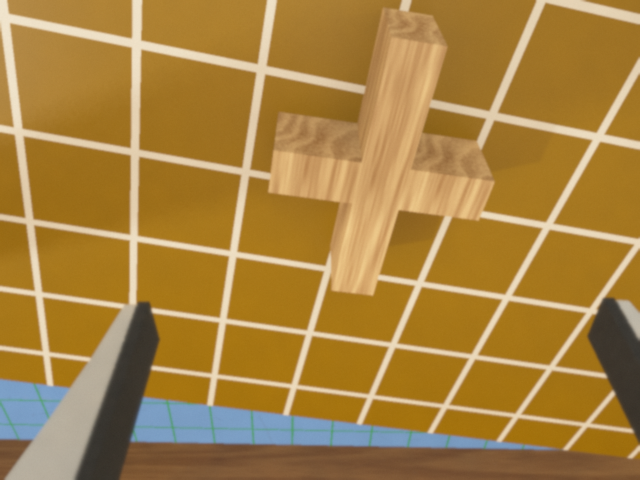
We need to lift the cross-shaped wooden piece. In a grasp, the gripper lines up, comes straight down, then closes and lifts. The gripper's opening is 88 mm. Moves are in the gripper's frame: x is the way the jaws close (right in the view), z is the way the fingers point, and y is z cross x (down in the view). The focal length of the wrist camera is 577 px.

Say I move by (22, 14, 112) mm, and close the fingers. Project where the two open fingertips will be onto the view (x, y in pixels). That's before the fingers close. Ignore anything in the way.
(290, 124) and (528, 122)

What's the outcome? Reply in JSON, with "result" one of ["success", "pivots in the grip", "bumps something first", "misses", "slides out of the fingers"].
{"result": "misses"}
